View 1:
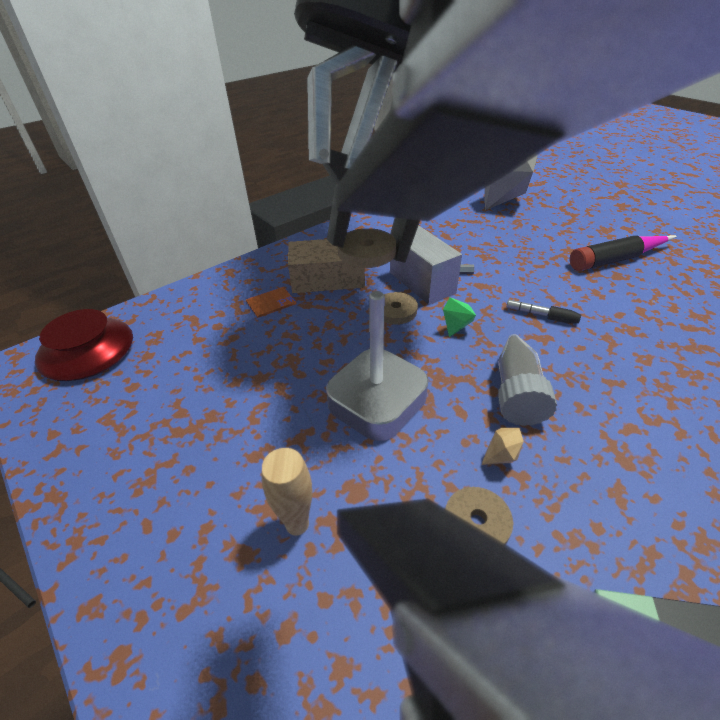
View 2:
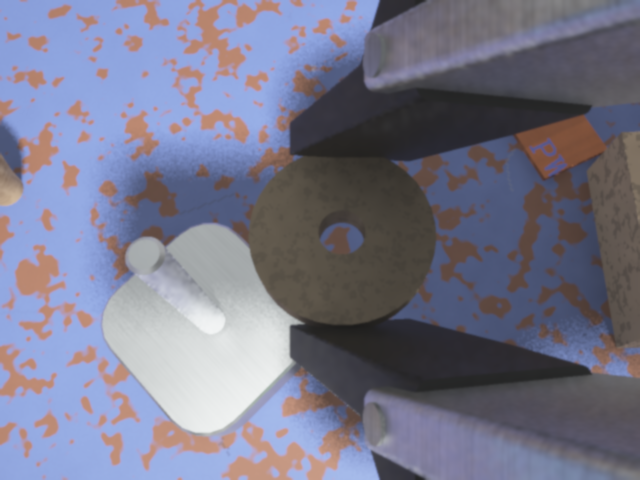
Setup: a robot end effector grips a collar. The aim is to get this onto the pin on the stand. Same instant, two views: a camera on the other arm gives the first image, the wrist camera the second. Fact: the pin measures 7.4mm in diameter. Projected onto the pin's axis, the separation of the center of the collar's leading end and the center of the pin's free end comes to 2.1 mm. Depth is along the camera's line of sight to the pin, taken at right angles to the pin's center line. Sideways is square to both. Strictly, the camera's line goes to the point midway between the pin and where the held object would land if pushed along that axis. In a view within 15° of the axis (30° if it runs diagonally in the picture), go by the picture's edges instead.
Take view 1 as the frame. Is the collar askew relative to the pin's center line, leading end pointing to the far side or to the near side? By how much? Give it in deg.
0°
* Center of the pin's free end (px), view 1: [376, 294]

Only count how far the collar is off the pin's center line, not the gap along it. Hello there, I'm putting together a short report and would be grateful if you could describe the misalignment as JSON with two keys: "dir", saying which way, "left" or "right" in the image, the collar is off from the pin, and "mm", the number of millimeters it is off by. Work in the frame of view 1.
{"dir": "left", "mm": 5}

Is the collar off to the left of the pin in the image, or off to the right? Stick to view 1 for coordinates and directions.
It's off to the left.
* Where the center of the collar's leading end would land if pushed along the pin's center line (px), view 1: [366, 255]
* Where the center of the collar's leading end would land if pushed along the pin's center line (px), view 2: [341, 247]
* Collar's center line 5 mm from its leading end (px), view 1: [366, 244]
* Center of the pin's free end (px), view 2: [143, 254]
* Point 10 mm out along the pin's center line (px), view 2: [125, 236]
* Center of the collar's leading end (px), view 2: [341, 243]
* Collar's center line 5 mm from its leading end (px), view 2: [341, 234]
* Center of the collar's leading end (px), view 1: [366, 252]
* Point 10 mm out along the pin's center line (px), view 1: [377, 277]

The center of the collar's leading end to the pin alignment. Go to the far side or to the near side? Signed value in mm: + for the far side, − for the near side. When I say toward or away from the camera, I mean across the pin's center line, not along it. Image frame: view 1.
-36

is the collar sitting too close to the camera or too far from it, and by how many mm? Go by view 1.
too far from the camera, 36 mm
